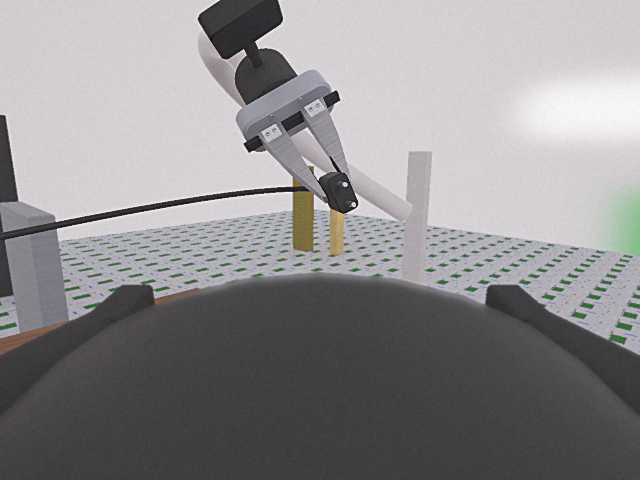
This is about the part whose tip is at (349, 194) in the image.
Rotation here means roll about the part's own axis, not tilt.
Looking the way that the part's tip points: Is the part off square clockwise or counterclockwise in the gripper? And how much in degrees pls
Counterclockwise, 4.6°

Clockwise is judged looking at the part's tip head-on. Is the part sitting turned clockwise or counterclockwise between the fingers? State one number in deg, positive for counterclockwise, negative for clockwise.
-4.6
